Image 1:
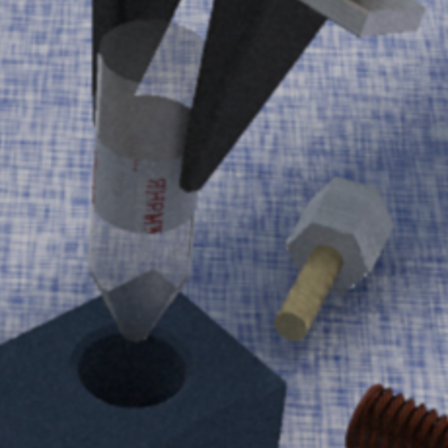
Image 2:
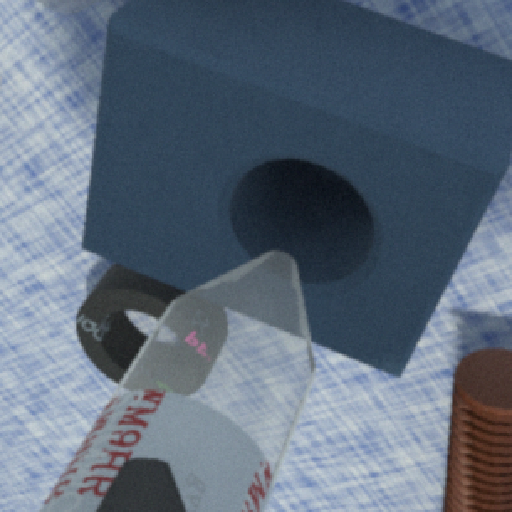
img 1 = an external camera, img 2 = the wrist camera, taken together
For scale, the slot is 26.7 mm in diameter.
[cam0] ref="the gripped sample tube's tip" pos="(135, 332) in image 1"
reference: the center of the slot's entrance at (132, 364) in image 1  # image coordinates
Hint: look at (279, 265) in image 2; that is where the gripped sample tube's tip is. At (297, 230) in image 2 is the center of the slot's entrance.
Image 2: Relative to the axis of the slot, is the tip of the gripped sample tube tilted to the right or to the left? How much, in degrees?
right, 0.4 degrees
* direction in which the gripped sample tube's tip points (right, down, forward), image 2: [0.32, -0.56, 0.77]
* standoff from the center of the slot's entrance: 10 mm
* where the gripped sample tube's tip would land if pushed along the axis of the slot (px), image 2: (297, 229)
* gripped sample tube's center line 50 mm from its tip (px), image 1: (146, 171)
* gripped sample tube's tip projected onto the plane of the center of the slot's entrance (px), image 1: (132, 364)
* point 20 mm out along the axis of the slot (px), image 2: (262, 301)
